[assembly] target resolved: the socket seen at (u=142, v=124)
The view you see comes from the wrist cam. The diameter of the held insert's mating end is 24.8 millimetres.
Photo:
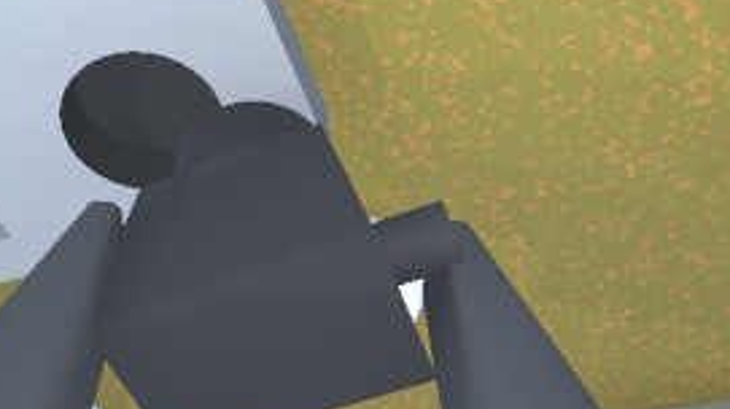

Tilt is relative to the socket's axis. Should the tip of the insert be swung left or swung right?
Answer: It should be swung right.
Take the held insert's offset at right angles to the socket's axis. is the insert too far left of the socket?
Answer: no
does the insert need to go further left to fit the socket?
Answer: yes
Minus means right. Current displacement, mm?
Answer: -18.9 mm
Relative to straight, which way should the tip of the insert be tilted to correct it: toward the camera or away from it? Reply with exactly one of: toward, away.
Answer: toward
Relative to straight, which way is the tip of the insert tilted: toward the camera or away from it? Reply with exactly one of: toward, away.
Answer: away
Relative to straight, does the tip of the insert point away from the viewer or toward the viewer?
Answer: away
